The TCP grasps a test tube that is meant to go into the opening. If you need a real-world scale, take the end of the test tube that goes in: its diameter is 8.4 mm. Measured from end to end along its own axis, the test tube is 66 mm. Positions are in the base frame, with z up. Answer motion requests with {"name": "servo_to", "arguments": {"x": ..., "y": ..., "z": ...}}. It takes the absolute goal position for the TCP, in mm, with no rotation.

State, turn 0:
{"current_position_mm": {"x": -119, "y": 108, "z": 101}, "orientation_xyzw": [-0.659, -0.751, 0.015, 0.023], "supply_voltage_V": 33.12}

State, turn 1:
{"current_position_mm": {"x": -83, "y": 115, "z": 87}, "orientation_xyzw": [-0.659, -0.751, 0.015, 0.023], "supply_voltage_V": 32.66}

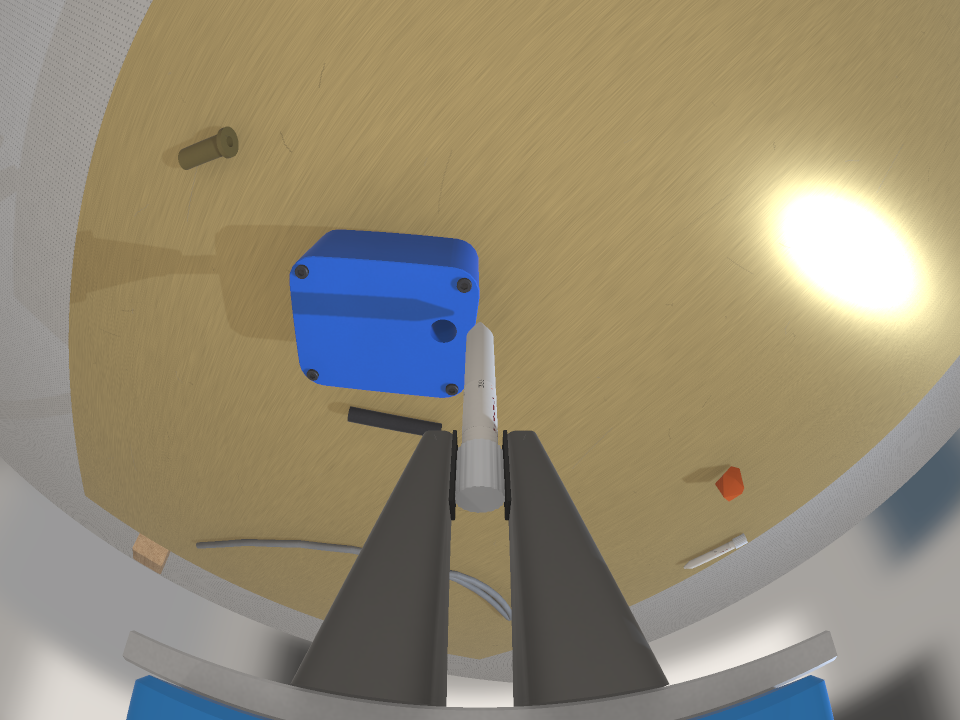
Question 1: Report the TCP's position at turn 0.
{"x": -119, "y": 108, "z": 101}
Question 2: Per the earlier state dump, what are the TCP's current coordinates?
{"x": -83, "y": 115, "z": 87}
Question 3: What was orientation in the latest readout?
[-0.659, -0.751, 0.015, 0.023]
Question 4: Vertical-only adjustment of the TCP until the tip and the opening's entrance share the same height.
{"name": "servo_to", "arguments": {"x": -83, "y": 115, "z": 81}}
